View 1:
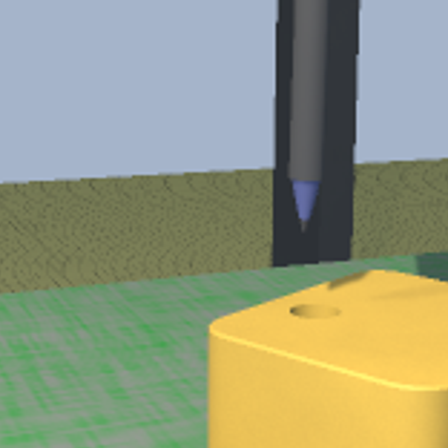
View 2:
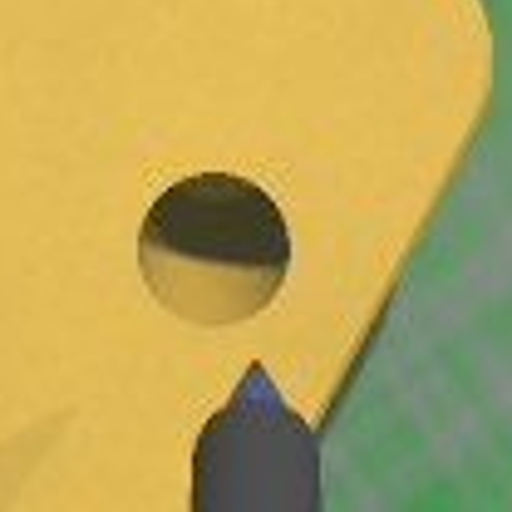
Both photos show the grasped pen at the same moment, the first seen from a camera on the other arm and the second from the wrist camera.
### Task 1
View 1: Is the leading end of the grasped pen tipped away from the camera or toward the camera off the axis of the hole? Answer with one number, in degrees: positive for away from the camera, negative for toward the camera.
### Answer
-2
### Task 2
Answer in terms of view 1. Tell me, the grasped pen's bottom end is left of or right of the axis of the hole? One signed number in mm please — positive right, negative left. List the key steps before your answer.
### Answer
Leading end at [304, 231], hole at [315, 311]
Gap along the axis ≈ 20.0 mm
Pushed straight in, it lands at [302, 309]
Its miss has a component of 12.9 px left
Scale that way ≈ 4.02 px/mm
Offset = 12.9 / 4.02 = 3.2 mm
Final answer: -3.2
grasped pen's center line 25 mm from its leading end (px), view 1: [307, 130]
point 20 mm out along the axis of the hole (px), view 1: [317, 232]
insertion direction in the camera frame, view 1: [-0.02, 0.99, 0.16]
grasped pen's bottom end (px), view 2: [255, 365]
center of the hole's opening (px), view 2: [213, 249]
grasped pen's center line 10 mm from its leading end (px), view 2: [255, 435]
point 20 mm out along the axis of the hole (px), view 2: [210, 357]
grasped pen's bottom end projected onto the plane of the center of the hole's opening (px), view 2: [254, 256]
